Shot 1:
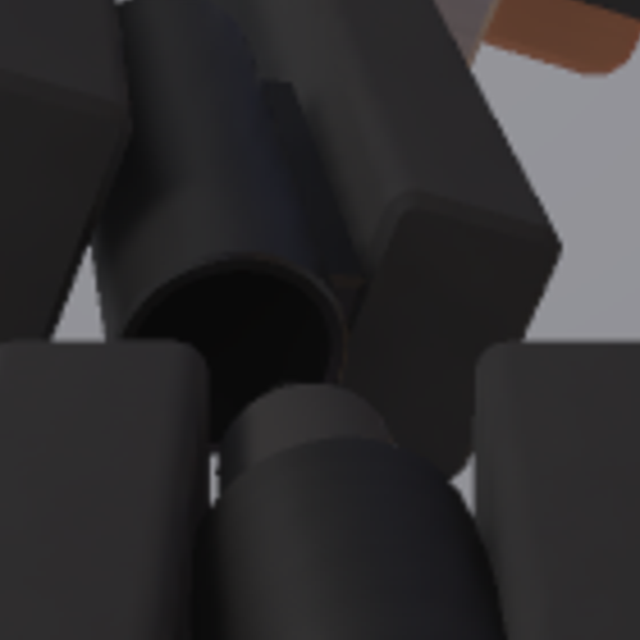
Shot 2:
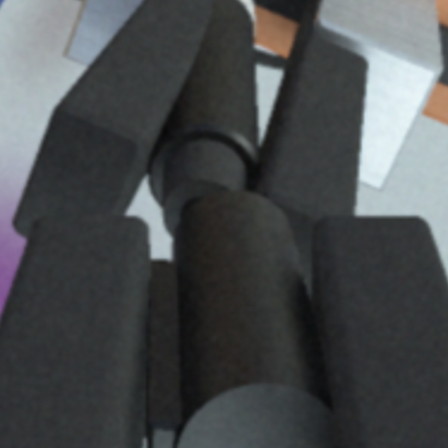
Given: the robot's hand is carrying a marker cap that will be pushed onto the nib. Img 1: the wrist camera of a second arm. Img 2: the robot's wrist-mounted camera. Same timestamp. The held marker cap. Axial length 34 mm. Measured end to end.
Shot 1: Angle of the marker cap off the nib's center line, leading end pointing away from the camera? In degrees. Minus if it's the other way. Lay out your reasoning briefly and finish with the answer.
Leading end at (230,358)
30 mm back along its center line: (167,104)
If it were straight, that would be at (182,141)
The difference has a component of 40.9 px toward the camera
At about 13.61 px/mm, that's 40.9 / 13.61 = 3.0 mm
Its back end leans asin(3.0 / 30) = 6° that way, so its leading end points away from the camera
So: 6
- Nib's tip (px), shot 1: (289,405)
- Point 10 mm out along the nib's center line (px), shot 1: (265,317)
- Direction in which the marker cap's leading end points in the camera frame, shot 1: [0.19, 0.36, -0.91]
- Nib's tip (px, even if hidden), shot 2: (200,243)
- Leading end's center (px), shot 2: (232,245)
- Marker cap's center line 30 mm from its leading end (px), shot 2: (257,425)
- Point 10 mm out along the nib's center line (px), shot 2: (198,298)
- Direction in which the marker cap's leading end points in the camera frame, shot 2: [-0.07, -0.23, 0.97]
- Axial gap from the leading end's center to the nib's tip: 1.9 mm
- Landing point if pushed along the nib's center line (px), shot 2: (232,236)
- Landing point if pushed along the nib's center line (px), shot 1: (234,375)
